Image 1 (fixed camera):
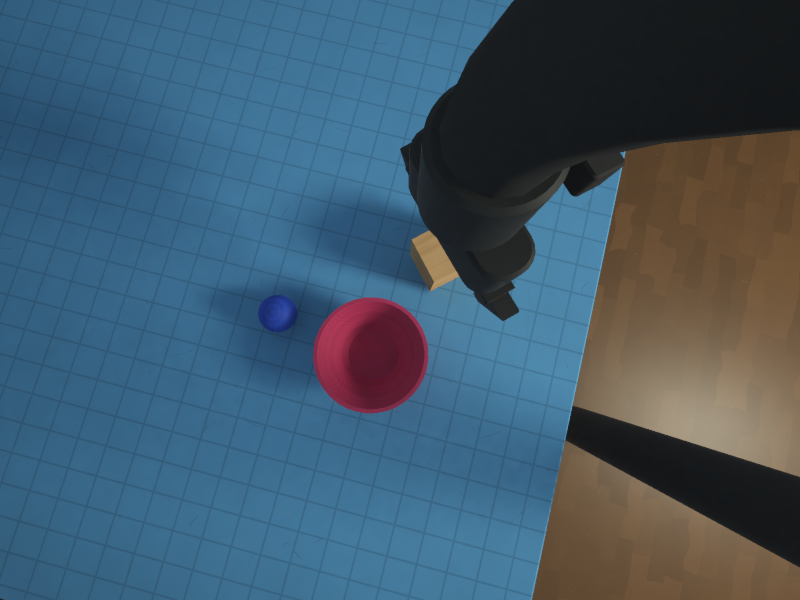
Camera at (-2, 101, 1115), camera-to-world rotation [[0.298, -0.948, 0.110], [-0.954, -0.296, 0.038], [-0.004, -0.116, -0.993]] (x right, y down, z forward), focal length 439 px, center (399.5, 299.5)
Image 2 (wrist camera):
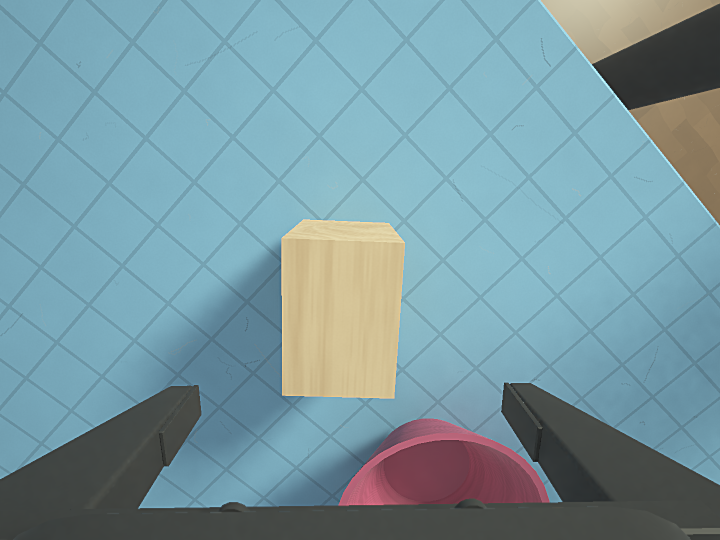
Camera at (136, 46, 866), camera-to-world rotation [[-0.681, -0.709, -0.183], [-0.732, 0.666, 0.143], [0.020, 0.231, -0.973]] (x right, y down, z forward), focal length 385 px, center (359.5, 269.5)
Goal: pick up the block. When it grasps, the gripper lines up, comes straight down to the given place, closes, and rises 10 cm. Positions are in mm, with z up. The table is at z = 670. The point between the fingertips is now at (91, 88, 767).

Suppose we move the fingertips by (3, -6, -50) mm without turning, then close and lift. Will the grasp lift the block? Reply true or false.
true

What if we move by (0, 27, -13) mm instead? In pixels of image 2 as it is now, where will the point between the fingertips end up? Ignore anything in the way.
(292, 425)

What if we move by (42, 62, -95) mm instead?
(212, 319)

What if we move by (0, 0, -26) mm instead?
(352, 357)

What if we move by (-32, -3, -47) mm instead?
(410, 381)
